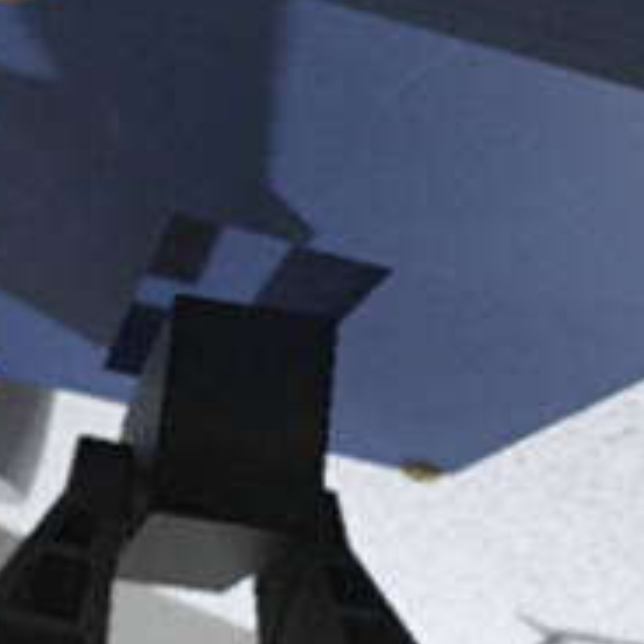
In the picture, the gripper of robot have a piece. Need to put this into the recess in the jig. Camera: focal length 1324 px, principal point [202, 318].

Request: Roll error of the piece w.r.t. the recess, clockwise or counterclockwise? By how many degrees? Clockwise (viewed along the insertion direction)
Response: 2 degrees counterclockwise
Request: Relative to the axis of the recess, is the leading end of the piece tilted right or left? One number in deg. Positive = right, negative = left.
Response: -4
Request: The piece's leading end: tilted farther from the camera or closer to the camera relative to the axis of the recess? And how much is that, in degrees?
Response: 1 degree closer
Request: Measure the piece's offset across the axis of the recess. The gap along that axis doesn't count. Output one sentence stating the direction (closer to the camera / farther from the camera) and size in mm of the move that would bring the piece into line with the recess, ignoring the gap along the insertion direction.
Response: Move it 2.4 mm farther from the camera.
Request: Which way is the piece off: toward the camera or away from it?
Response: Toward the camera, 2.4 mm.
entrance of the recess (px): [223, 327]
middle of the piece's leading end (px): [214, 374]
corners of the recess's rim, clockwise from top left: [173, 212], [394, 269], [258, 406], [100, 369]
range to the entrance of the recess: 16.3 cm
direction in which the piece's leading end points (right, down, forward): [0.11, -0.94, 0.32]
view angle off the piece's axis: 74 degrees
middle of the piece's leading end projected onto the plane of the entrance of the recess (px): [224, 321]
